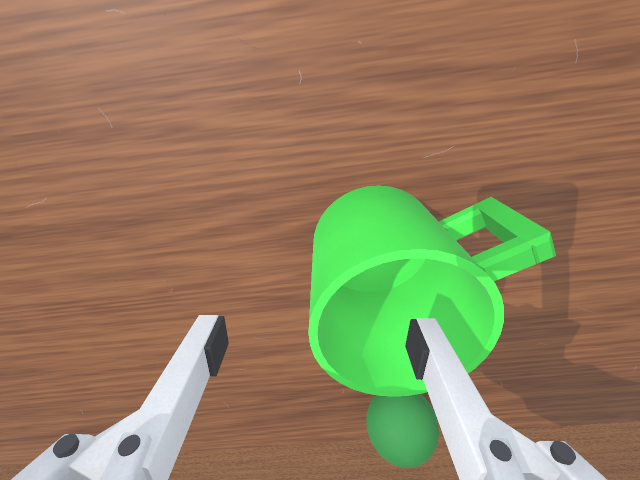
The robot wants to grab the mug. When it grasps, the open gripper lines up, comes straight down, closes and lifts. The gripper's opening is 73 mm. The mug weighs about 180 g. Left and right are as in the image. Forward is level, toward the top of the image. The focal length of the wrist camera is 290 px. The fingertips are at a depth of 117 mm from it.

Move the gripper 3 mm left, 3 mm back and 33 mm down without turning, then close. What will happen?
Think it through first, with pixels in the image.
Open fingertips: [240, 287] and [382, 289]
Their height above the table: 40 mm
Way in: clear.
The fingers overlap it by 36 mm from their tips.
Width at the pads: 5 mm
Once gripped, the pads press on it about 5° from head-on.
Weight: about 180 g
Center of mass: [393, 267], 41 mm horizontally from the middle of where it's gripped
The pads can hold that.
Answer: It's held firmly, and lifts cleanly.
